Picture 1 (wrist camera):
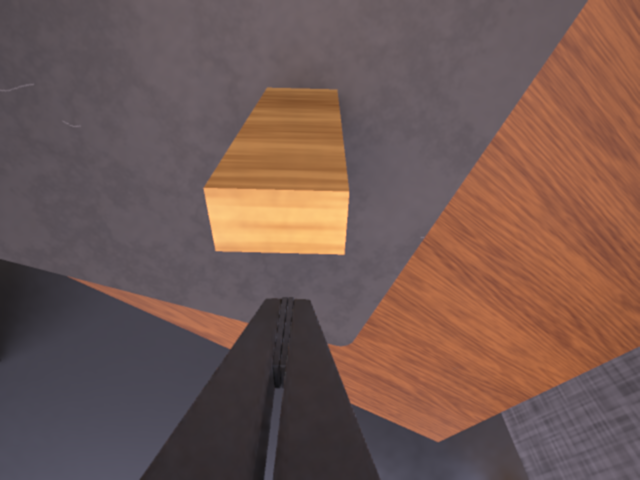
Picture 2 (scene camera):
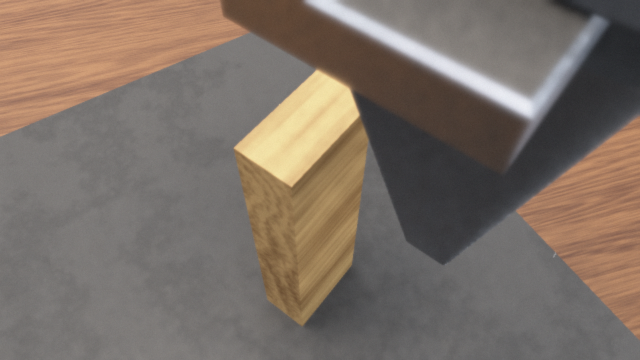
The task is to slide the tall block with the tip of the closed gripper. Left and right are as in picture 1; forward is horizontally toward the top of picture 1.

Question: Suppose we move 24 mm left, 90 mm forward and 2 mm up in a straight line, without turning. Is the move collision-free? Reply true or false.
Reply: false
